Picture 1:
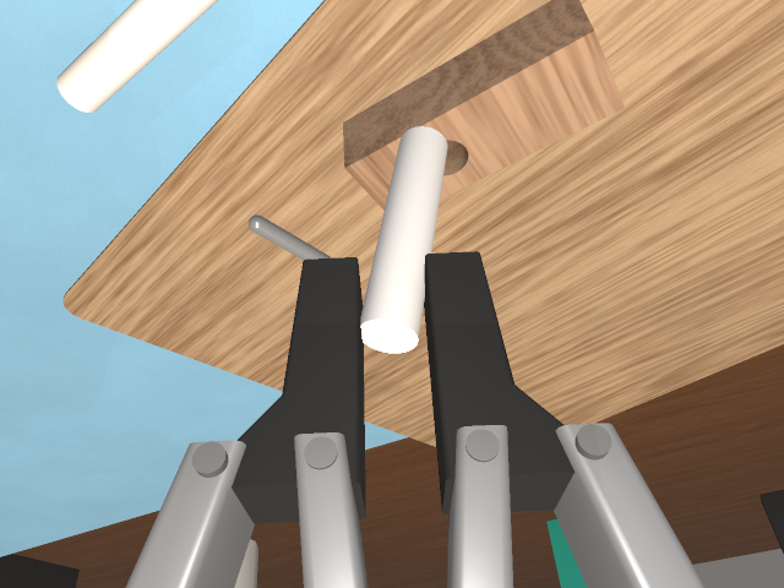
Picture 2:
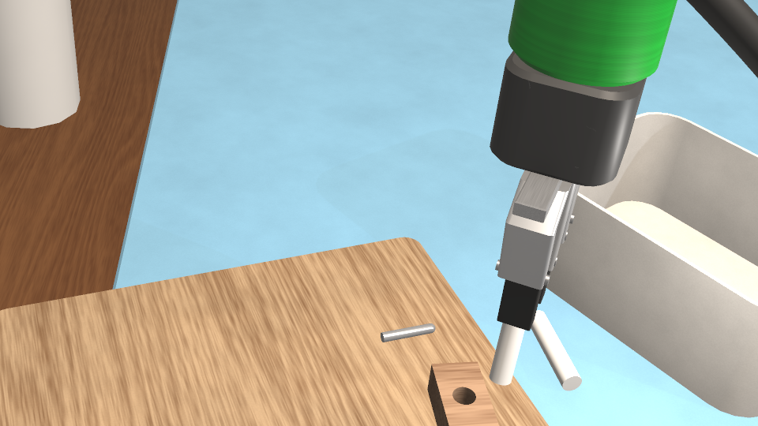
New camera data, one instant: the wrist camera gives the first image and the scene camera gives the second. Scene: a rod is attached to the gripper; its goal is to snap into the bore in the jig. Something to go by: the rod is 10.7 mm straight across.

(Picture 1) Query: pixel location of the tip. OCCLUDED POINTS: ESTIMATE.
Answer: (423, 146)
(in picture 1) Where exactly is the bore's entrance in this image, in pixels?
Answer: (445, 158)
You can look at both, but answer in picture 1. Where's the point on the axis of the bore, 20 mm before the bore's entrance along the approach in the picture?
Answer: (456, 215)
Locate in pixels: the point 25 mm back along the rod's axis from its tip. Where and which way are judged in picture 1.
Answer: (408, 228)
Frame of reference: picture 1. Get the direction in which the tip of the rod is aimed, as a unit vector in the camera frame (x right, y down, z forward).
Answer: [0.16, -0.79, 0.59]
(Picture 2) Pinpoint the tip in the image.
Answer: (500, 378)
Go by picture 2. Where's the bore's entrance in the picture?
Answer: (464, 395)
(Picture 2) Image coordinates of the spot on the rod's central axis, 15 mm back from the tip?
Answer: (507, 352)
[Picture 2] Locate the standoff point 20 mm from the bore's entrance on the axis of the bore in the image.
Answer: (470, 366)
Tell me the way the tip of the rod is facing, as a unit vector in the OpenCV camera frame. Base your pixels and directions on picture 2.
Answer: [-0.16, 0.91, 0.39]
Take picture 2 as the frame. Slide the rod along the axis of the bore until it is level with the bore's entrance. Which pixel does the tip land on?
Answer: (496, 395)
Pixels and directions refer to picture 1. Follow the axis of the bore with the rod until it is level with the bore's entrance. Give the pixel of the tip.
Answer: (418, 113)
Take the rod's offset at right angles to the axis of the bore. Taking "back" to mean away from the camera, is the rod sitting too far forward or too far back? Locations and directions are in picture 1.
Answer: too far forward
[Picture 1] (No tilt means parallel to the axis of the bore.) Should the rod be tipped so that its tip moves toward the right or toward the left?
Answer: Its tip should move toward the left.
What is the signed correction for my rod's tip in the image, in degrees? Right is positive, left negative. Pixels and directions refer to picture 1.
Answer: -13°
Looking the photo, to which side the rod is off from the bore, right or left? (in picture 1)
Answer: Left
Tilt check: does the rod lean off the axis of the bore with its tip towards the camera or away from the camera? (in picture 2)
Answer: Towards
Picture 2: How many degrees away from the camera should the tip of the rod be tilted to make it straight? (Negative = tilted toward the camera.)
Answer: 13°
